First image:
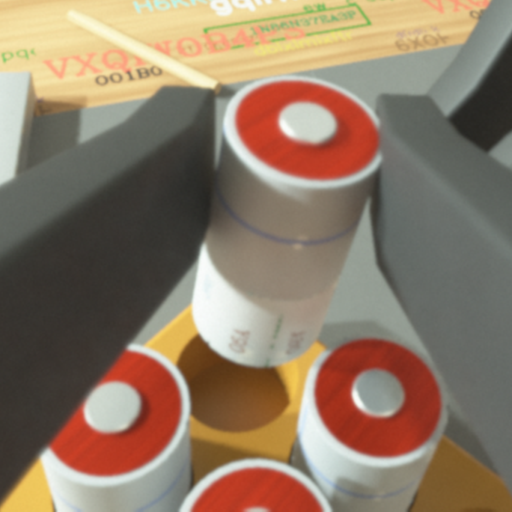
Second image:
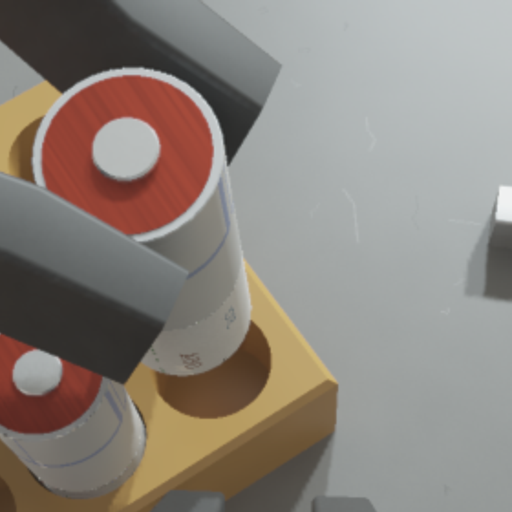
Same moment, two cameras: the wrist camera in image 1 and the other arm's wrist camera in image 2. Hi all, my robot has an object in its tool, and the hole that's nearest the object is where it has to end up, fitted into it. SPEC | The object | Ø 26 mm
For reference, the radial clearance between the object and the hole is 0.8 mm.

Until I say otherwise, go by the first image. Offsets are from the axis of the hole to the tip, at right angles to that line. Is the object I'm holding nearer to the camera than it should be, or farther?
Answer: It's nearer than it should be.
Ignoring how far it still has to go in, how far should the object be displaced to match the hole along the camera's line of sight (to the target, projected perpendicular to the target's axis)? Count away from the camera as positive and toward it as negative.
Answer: +0.8 mm
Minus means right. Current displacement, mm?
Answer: -3.4 mm
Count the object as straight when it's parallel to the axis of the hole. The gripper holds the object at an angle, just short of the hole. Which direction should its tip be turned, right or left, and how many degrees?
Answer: Right, 6 degrees
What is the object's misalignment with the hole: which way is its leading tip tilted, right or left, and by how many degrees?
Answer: Left, 6 degrees
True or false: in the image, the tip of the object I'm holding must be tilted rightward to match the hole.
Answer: True
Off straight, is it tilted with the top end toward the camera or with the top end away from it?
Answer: Top away
